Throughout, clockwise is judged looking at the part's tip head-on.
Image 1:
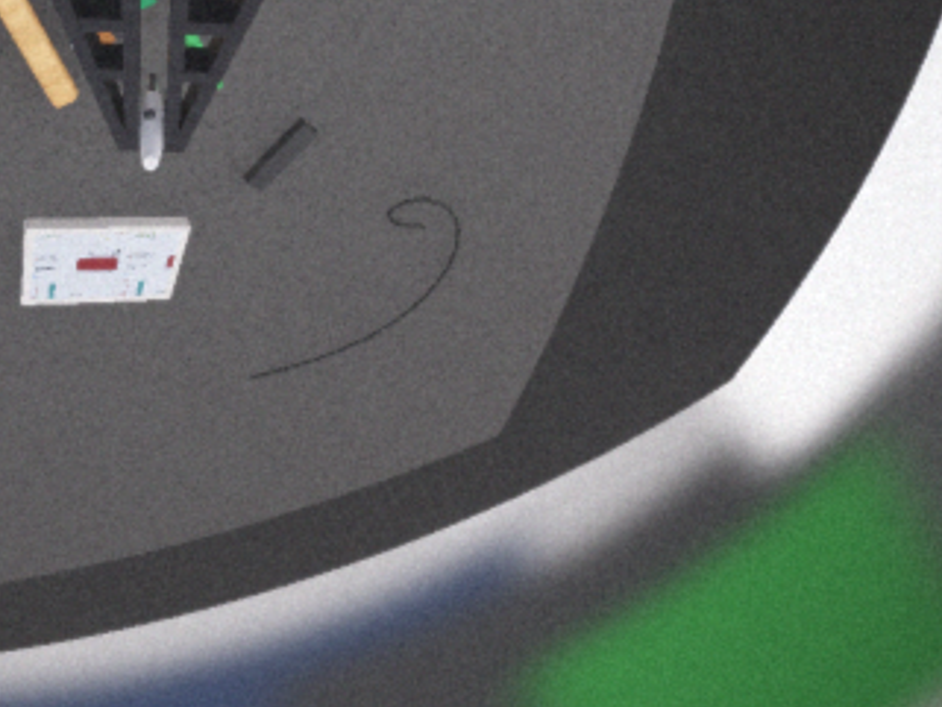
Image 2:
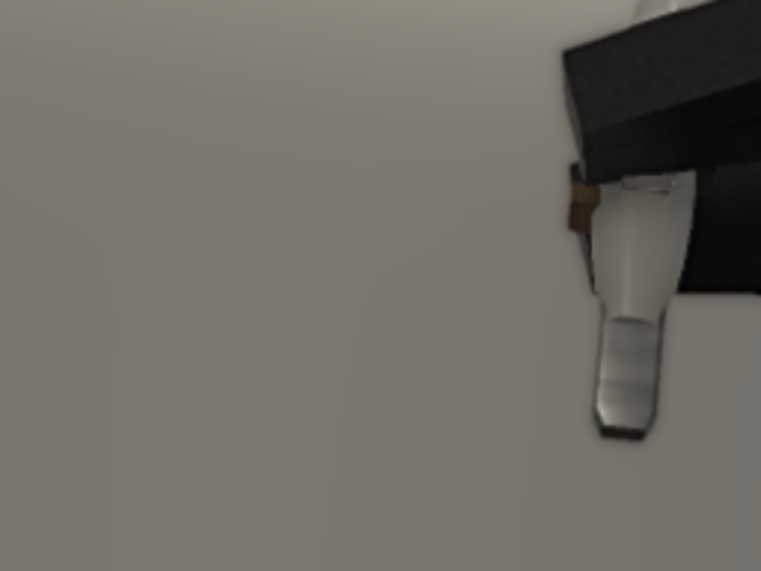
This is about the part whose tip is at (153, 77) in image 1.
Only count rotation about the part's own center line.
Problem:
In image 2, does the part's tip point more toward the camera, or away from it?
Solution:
toward
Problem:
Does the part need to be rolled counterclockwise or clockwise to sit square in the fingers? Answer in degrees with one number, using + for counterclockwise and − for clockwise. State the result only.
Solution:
8.0
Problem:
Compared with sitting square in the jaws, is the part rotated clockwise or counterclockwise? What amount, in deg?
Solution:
clockwise, 8.0°
